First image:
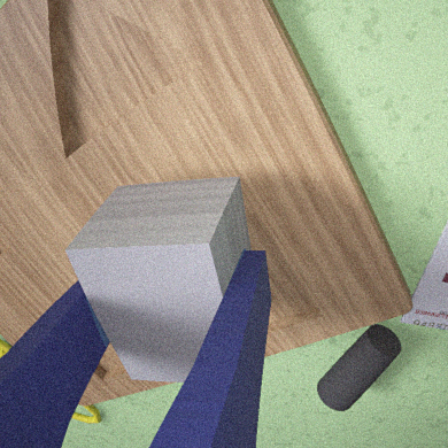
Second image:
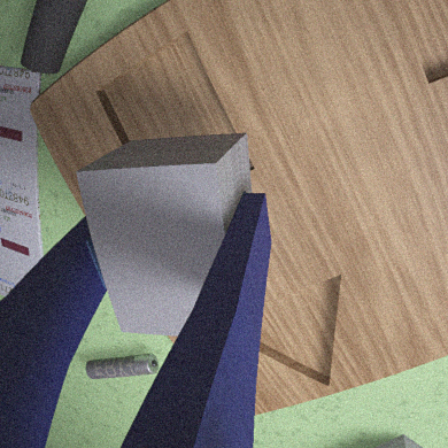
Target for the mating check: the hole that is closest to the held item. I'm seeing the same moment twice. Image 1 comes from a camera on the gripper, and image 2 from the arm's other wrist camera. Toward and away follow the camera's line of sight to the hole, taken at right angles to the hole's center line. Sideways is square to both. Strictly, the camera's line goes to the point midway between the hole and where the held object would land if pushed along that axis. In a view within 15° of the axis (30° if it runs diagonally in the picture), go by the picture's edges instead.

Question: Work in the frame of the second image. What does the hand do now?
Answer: Twist the held item 23° counterclockwise, as seen from its rear end. Move the held item 10.8 mm left and 26.2 mm toward the top of the picture. Then push it straight in.

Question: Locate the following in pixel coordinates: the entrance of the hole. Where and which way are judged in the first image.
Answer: (244,286)

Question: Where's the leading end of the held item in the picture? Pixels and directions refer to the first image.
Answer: (192,251)

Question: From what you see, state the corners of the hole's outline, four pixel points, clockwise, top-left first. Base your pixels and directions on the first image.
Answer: (162,254), (255,211), (323,315), (237,343)

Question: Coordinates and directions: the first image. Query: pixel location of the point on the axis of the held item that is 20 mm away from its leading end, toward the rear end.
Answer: (174,292)

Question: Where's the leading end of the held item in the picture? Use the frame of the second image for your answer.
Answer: (196,211)

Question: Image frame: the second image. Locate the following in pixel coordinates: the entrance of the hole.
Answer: (170,127)

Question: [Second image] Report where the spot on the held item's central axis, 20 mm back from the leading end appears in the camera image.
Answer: (175,238)

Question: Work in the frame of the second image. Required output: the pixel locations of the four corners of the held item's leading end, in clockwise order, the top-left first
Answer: (131,140), (247,132), (262,277), (158,276)

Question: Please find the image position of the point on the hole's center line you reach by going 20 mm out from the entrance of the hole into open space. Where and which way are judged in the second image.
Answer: (146,141)

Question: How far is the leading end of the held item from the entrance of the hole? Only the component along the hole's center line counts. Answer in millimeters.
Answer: 13.0 mm

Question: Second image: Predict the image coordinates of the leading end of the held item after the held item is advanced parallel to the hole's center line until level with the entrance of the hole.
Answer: (207,197)

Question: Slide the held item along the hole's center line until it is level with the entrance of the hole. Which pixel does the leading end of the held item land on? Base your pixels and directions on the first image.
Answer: (202,229)
